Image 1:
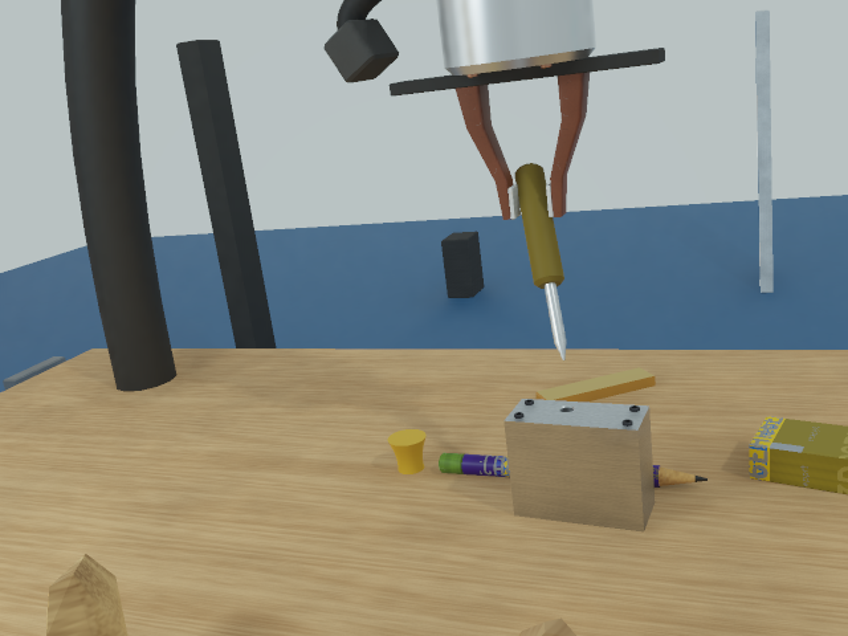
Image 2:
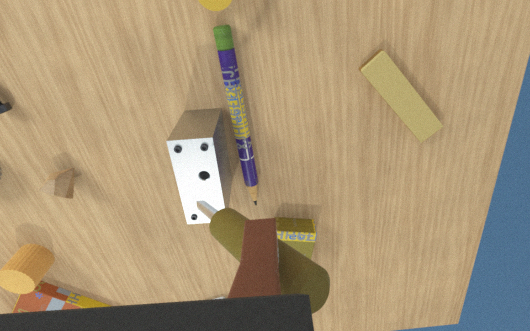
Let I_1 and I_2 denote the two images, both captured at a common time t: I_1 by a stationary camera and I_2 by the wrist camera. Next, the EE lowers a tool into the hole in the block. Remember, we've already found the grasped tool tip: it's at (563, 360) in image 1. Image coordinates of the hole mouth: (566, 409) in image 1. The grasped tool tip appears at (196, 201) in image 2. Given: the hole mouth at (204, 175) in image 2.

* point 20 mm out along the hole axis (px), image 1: (563, 368)
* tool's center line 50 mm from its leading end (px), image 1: (545, 259)
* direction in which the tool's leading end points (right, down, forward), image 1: [0.12, 0.94, -0.33]
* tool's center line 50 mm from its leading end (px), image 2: (236, 232)
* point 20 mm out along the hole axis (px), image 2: (198, 195)
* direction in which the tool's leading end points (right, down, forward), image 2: [-0.50, -0.15, 0.85]
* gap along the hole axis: 24.1 mm
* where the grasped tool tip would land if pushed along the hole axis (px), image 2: (203, 177)
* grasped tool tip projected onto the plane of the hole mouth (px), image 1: (568, 409)

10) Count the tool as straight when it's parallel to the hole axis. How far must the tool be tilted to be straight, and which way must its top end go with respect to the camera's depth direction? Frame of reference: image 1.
34 degrees, top end toward the camera

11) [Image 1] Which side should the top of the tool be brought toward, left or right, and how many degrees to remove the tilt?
Right, 5°

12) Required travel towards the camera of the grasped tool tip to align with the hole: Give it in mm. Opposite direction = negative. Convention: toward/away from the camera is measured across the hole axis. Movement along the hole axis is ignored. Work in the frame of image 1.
-0.7
